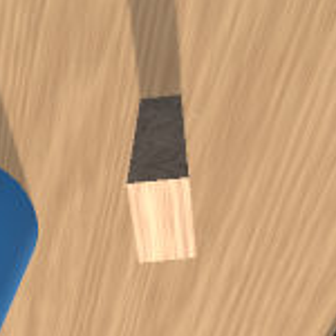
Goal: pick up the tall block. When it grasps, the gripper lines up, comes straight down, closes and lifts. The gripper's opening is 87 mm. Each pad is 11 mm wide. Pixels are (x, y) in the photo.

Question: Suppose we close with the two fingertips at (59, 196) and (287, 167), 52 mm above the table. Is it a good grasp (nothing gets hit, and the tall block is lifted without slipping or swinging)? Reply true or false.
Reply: true
